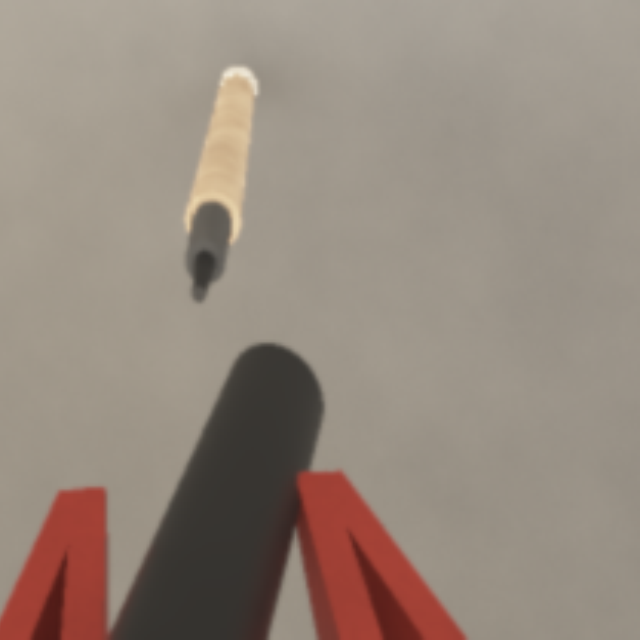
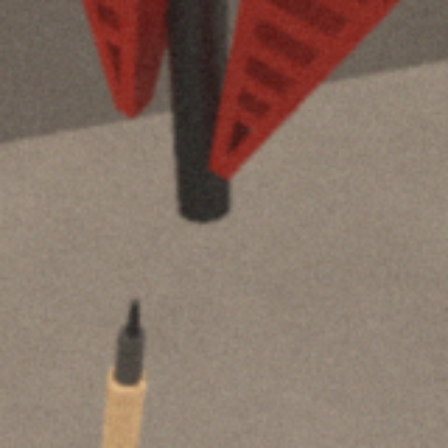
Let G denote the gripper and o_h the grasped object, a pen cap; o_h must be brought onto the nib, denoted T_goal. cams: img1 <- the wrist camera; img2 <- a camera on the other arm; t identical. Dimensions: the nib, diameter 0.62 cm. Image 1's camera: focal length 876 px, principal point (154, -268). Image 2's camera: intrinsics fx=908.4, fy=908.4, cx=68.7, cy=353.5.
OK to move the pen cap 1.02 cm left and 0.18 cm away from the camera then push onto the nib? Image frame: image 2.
No. Tilt the pen cap's rear end 10 deg right and 5 deg toward the camera, pivoting on its leading end. Then make that move, and push it straight on.
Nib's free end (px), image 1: (198, 294)
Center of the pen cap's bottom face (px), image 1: (275, 394)
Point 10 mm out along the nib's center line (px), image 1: (191, 335)
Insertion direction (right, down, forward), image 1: [0.14, 0.16, 0.98]
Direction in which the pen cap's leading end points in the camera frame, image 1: [0.33, 0.15, 0.93]
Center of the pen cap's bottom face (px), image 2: (204, 209)
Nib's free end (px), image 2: (135, 301)
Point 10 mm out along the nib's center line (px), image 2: (139, 265)
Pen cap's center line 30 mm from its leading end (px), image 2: (197, 45)
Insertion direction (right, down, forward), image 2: [-0.02, 0.65, 0.76]
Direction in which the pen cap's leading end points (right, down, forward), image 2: [0.13, 0.72, 0.68]
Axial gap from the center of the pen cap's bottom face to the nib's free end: 2.73 cm
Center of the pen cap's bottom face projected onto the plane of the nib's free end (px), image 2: (185, 314)
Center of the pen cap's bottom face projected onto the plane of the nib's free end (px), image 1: (276, 269)
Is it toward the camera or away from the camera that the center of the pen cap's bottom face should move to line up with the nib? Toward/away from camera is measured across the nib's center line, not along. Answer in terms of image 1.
Away
